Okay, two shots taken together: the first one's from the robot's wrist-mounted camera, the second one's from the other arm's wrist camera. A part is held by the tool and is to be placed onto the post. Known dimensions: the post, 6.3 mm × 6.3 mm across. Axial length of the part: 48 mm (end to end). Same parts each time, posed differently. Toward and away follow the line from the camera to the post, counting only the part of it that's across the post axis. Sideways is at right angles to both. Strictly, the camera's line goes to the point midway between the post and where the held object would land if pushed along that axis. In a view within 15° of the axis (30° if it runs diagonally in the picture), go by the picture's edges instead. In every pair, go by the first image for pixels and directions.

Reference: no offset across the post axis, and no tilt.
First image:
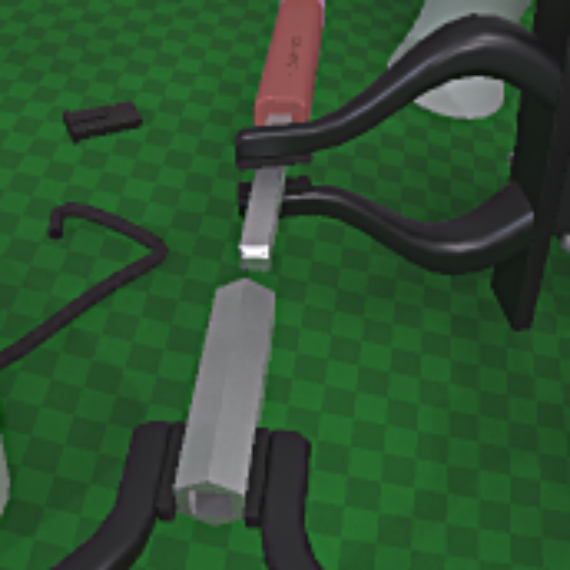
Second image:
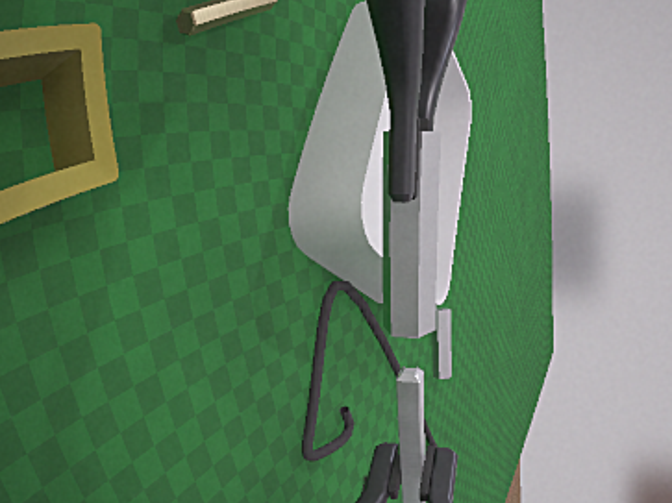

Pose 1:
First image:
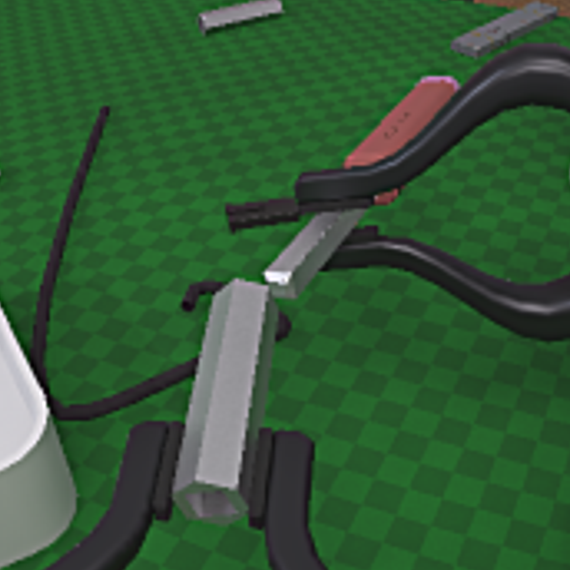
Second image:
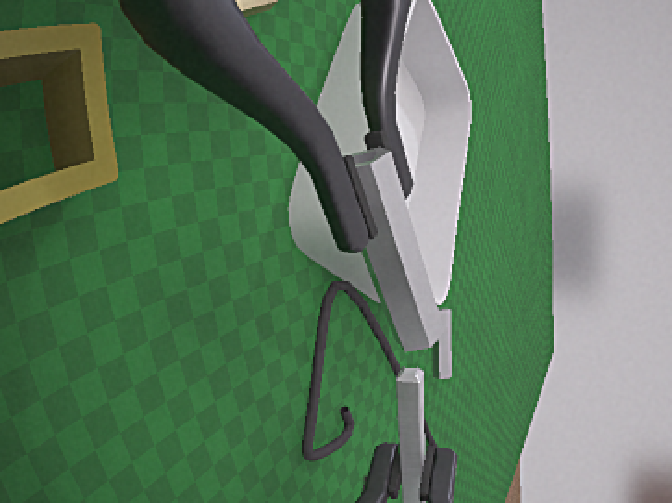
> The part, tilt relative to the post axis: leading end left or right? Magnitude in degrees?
Left, 20.9 degrees
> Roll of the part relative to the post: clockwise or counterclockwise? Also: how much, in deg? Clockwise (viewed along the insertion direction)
Counterclockwise, 3.5 degrees
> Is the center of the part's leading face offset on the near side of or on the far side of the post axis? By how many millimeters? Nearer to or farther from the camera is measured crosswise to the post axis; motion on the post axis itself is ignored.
Near side, 0.2 mm

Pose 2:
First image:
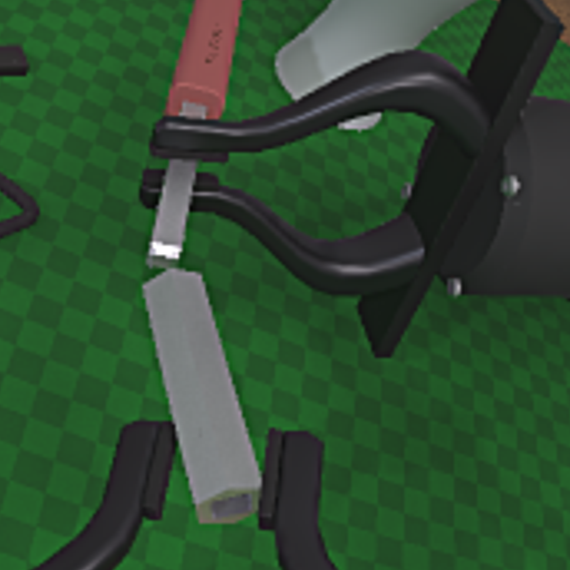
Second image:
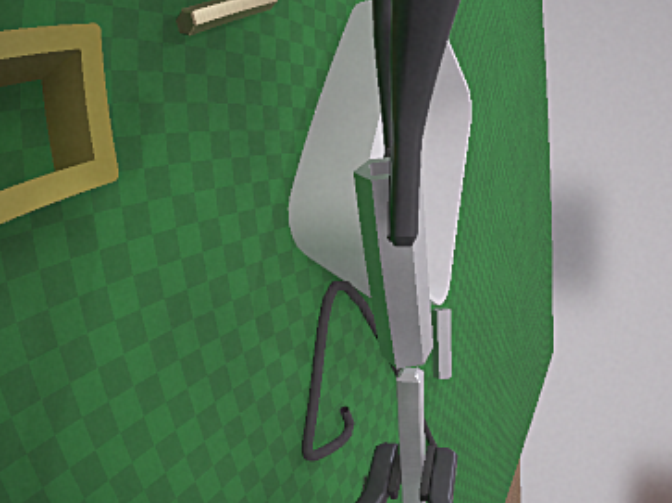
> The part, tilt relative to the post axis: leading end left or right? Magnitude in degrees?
Left, 18.0 degrees
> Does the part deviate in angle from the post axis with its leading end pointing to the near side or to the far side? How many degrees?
Near side, 2.3 degrees
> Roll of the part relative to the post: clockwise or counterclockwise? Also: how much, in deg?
Counterclockwise, 16.9 degrees
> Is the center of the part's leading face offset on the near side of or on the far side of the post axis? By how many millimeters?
Far side, 0.2 mm

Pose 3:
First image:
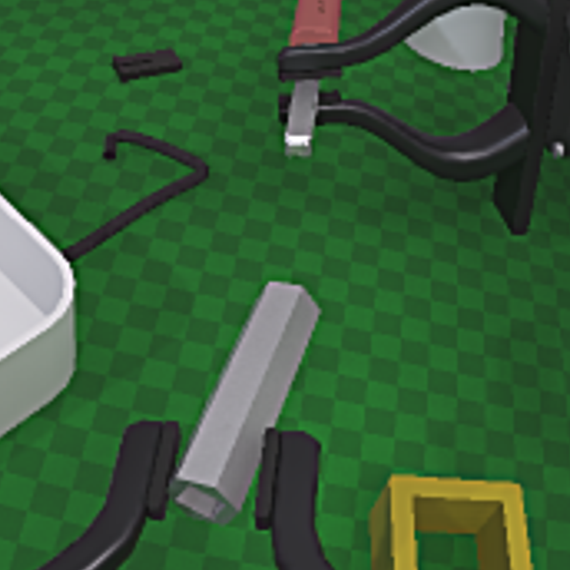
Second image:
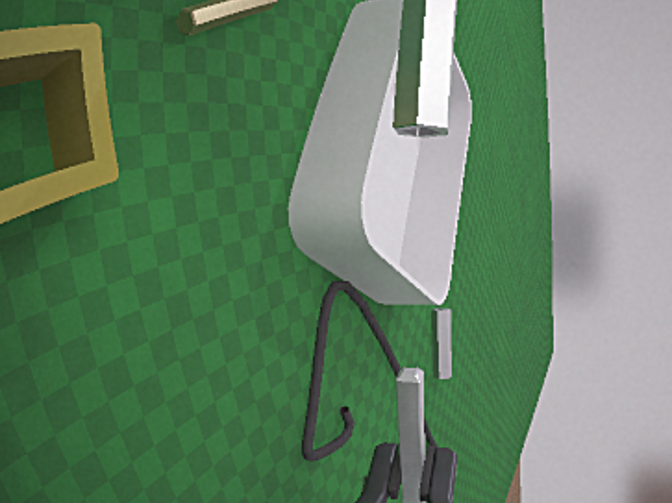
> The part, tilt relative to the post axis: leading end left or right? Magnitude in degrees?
Right, 12.0 degrees
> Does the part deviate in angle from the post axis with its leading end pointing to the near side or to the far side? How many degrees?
Near side, 2.7 degrees
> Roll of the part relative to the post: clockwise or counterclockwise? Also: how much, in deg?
Clockwise, 27.4 degrees
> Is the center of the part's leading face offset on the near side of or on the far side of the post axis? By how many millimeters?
Near side, 3.0 mm

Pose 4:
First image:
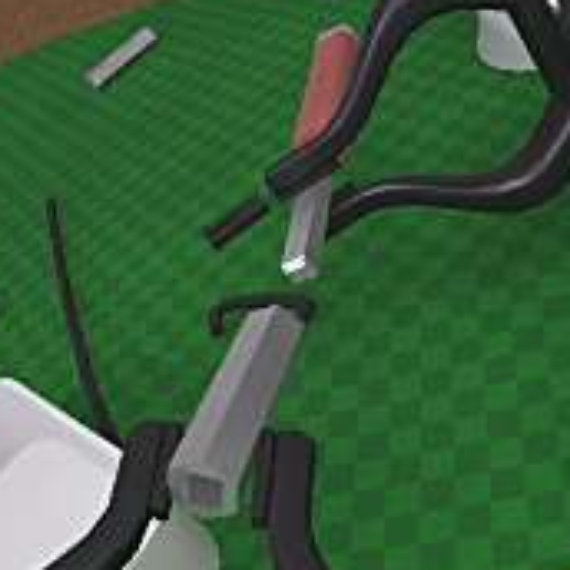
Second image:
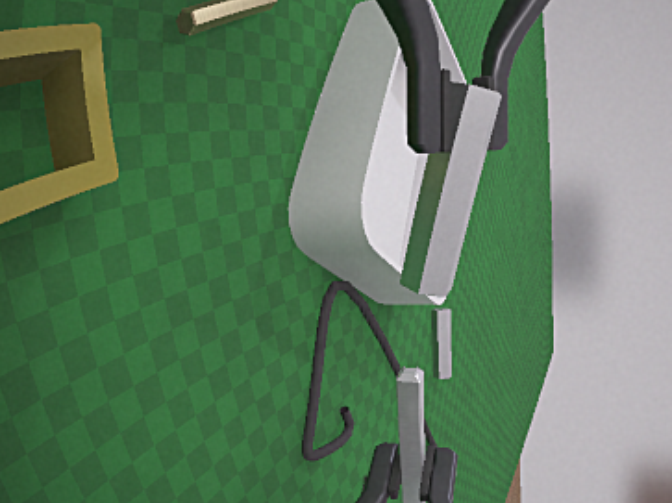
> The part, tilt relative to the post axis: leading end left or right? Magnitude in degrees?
Right, 7.9 degrees
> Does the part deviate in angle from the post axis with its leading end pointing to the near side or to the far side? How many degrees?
Far side, 8.2 degrees
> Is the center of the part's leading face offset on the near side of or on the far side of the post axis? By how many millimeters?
Near side, 3.0 mm
